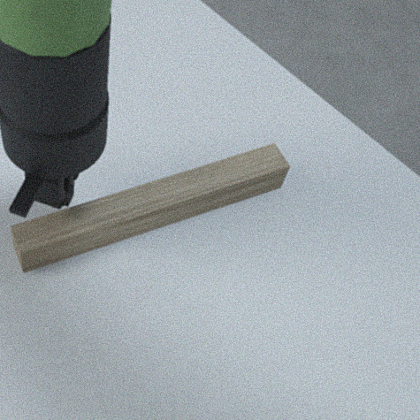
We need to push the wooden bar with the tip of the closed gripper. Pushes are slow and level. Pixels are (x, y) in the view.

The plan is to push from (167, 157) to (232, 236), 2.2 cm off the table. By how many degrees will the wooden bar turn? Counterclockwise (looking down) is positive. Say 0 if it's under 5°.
-35
